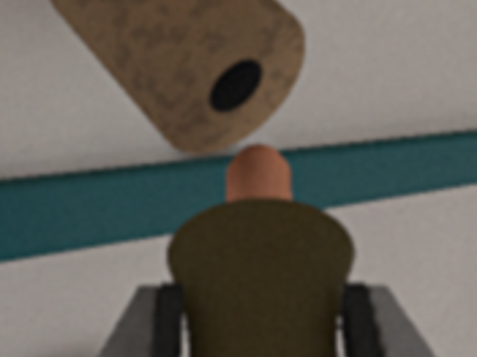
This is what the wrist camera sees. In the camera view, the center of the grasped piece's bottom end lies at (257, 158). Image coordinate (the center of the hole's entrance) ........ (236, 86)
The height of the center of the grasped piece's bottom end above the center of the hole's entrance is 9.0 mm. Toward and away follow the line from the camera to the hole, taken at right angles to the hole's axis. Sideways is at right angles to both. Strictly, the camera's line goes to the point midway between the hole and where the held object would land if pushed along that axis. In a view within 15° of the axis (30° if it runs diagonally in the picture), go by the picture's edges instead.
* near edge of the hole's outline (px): (223, 71)
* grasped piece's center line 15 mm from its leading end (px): (260, 260)
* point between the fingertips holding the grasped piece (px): (262, 304)
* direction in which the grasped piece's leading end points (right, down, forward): [0.00, -0.82, 0.57]
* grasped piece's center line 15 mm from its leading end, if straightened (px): (335, 244)
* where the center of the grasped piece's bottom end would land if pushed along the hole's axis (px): (215, 111)
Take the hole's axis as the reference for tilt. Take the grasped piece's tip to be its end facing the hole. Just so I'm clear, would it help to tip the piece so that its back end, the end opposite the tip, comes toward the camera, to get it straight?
No
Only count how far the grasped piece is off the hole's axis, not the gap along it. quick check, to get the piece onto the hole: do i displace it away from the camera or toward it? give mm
toward the camera, 1 mm
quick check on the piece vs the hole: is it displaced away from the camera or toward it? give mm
away from the camera, 1 mm
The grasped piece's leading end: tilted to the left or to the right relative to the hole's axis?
right
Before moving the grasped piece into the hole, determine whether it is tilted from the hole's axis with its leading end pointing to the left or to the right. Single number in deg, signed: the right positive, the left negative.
+28
